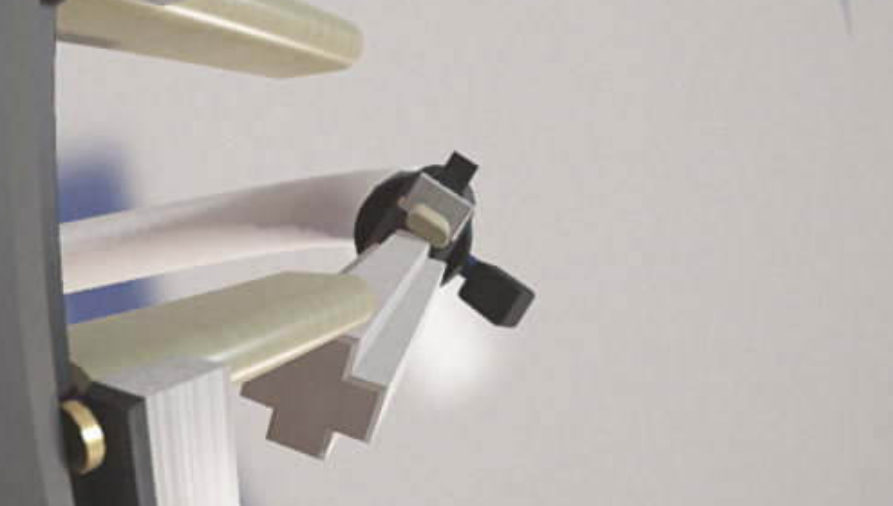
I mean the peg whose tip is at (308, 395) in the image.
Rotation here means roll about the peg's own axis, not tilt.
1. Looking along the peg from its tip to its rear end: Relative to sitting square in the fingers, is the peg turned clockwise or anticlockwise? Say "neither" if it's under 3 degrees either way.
Anticlockwise
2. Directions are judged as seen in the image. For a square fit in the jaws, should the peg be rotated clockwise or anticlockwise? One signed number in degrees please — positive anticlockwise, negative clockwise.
-19
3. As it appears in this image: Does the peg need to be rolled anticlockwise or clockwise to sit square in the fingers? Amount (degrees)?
Clockwise, 19 degrees
